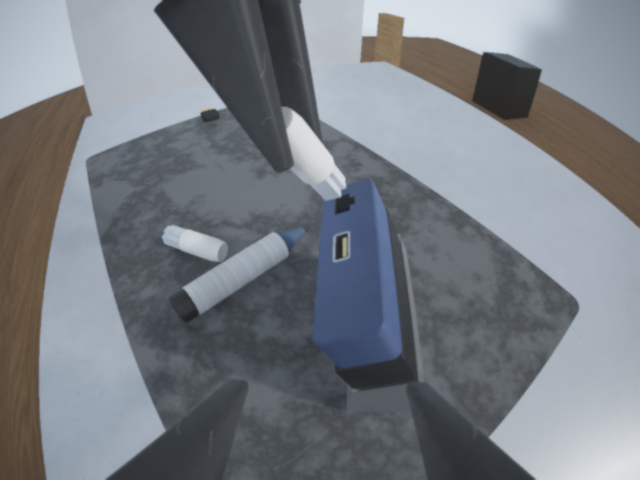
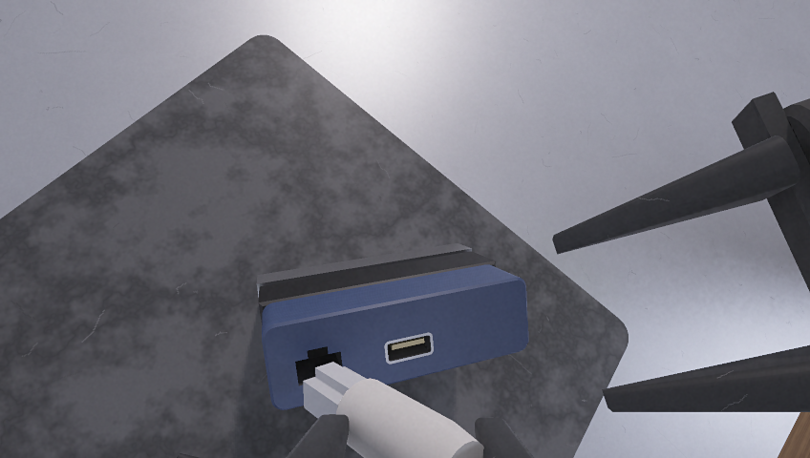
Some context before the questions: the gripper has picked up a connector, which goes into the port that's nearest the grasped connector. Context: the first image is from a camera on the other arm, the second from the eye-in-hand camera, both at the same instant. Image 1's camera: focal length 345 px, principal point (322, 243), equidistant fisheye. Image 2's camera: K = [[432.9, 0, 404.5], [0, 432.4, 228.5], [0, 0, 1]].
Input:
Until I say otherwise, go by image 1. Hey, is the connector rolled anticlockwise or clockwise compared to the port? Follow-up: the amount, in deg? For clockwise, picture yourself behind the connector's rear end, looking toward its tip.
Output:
6° clockwise
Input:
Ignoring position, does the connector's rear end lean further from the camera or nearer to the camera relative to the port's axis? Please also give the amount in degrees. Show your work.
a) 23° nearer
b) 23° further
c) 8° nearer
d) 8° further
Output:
If it were straight, the connector would be seen about 59° from end-on
It's seen about 36° from end-on
Its rear end leans 59 - 36 = 23° nearer to the camera, so its tip points further from the camera
So: a
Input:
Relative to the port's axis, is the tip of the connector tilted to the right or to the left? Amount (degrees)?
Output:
8° right
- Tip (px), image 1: (332, 186)
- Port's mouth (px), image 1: (342, 203)
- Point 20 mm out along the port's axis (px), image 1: (322, 166)
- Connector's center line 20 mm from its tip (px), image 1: (310, 161)
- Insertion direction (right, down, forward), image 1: [0.42, 0.66, 0.62]
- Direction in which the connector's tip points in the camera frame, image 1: [0.41, 0.31, 0.85]
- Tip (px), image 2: (324, 386)
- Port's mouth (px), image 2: (319, 368)
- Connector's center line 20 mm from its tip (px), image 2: (374, 419)
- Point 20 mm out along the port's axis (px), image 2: (330, 407)
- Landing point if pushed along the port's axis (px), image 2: (319, 368)
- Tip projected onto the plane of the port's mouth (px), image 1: (342, 203)
